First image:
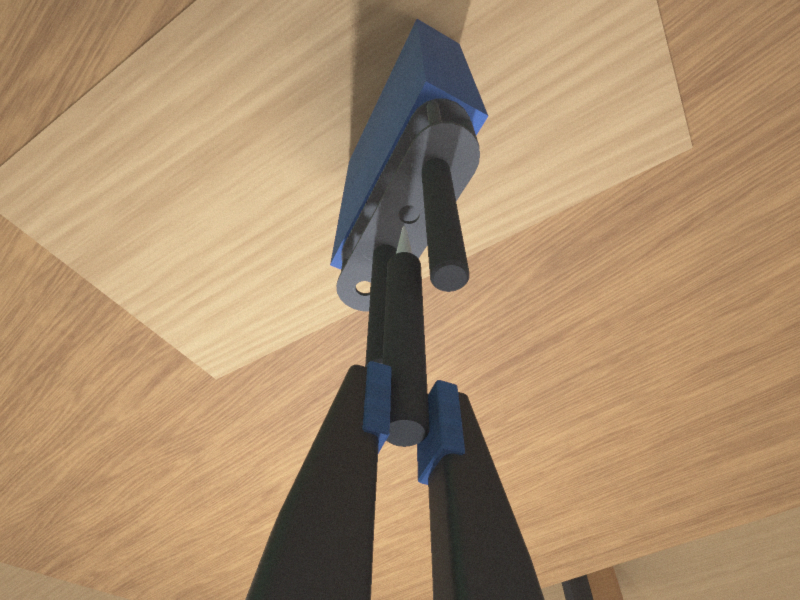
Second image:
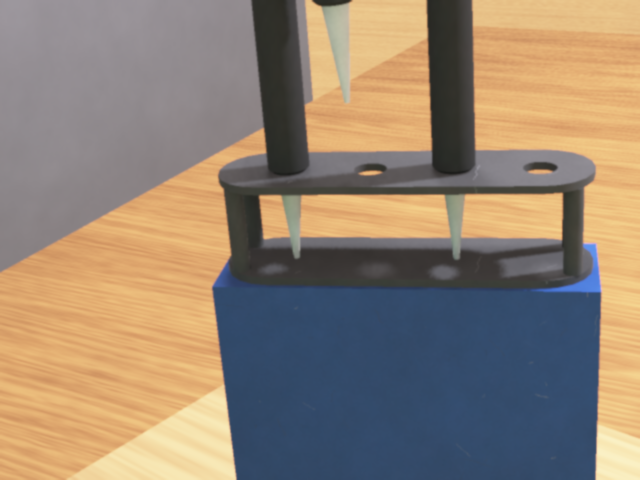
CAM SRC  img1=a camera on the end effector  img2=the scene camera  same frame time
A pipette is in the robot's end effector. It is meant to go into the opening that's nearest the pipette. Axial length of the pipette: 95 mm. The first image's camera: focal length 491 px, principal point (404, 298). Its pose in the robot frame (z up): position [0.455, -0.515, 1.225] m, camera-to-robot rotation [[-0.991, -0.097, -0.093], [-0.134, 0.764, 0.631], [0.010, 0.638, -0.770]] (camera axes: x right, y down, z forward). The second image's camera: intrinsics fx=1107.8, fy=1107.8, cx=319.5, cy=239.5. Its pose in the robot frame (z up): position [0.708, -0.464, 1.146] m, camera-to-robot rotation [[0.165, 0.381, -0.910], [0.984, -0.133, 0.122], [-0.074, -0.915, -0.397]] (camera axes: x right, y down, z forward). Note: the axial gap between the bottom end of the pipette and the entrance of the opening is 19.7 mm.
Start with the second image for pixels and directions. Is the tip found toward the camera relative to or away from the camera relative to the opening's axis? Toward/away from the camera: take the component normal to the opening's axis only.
Toward

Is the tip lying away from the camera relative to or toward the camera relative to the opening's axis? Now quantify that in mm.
Toward, 3.9 mm

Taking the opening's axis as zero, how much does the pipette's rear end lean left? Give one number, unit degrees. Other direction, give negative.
3

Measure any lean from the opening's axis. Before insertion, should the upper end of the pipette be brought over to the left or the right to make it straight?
right

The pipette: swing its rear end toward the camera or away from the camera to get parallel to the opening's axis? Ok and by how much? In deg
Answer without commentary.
Away, 2°

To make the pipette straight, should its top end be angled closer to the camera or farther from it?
It should be angled farther from the camera.
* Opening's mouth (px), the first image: (409, 214)
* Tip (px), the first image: (404, 227)
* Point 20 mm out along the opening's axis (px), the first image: (410, 241)
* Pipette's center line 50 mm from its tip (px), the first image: (404, 309)
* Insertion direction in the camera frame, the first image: [-0.01, -0.64, 0.77]
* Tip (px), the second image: (347, 102)
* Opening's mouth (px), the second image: (370, 169)
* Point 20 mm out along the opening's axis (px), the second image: (365, 95)
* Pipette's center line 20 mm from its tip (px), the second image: (337, 24)
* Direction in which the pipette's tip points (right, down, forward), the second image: [0.13, 0.90, 0.42]
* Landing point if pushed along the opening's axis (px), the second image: (352, 175)
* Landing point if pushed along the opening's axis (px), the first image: (403, 202)

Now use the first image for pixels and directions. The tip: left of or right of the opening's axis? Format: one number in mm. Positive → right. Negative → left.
-2.1

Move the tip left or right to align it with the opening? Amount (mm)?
Right, 2.1 mm
